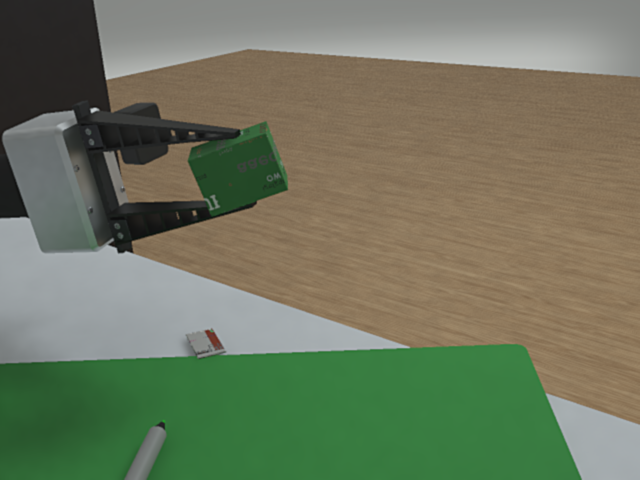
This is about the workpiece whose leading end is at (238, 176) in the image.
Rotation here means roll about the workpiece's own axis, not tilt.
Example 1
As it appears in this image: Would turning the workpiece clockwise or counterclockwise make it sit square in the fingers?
clockwise
